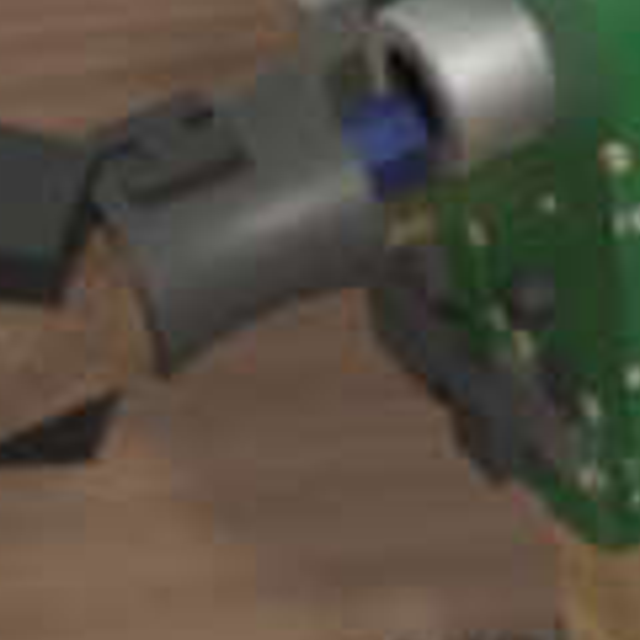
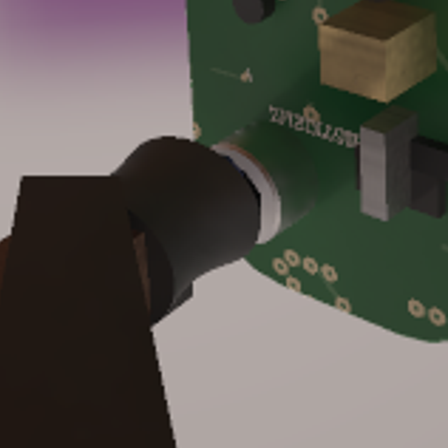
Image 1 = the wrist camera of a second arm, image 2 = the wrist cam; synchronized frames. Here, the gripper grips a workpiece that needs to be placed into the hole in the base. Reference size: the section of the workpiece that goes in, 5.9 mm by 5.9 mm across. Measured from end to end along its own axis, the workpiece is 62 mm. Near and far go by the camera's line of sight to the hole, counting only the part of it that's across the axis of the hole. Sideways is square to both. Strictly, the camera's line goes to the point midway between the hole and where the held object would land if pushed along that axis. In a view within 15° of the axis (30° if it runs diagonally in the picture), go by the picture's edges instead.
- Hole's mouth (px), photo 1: [412, 95]
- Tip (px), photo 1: [413, 133]
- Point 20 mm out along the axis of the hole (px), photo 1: [127, 228]
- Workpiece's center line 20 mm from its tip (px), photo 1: [117, 263]
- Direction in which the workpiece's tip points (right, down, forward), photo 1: [0.86, -0.40, 0.31]
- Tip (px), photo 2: [222, 179]
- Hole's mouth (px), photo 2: [235, 195]
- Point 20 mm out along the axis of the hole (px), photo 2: [106, 278]
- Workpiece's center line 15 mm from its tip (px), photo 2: [136, 236]
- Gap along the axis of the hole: 0.8 mm
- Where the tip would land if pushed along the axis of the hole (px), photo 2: [227, 175]
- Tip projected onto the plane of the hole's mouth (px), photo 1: [424, 128]
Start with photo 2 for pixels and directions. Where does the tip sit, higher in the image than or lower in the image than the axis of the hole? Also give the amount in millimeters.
Higher, 2.2 mm
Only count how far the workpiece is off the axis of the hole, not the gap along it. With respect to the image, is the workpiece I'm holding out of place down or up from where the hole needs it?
up
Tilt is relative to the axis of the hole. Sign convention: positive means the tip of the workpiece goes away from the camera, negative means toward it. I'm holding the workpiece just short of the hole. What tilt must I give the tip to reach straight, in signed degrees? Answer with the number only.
-6
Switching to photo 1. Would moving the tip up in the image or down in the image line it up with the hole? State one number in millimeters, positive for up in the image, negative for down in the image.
2.2
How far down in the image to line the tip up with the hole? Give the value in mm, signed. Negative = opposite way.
-2.2
